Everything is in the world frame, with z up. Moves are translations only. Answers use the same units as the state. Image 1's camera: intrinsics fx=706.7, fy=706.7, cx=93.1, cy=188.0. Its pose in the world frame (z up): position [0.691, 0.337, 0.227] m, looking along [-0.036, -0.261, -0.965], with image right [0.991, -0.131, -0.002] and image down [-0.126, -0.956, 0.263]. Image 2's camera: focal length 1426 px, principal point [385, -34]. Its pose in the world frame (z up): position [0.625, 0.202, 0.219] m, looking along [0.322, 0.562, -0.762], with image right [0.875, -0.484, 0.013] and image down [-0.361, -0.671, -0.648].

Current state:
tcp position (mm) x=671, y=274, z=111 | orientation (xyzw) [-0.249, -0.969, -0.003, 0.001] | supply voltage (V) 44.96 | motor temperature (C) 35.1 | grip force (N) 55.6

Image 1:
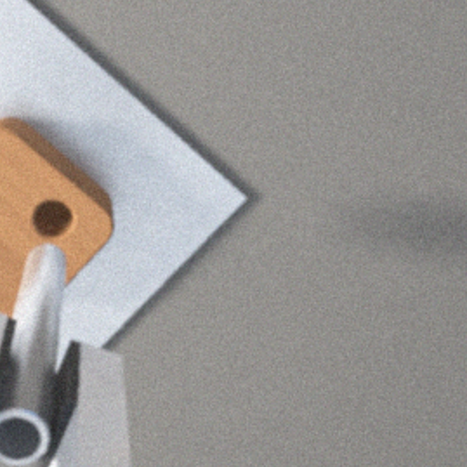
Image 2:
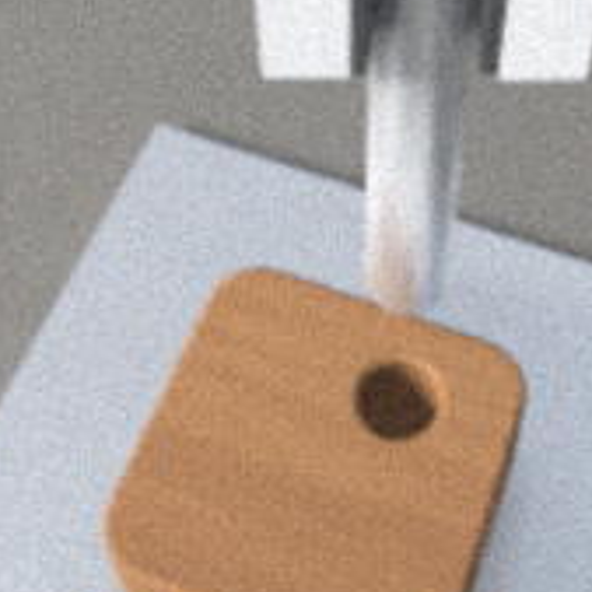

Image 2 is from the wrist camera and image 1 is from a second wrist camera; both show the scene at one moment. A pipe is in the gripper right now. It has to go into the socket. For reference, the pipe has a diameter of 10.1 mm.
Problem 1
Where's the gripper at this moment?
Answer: x=671, y=274, z=111

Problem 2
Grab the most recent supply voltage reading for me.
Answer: 44.96 V

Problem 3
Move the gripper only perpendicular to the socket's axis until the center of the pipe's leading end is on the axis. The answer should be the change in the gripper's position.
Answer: x=0, y=0, z=0
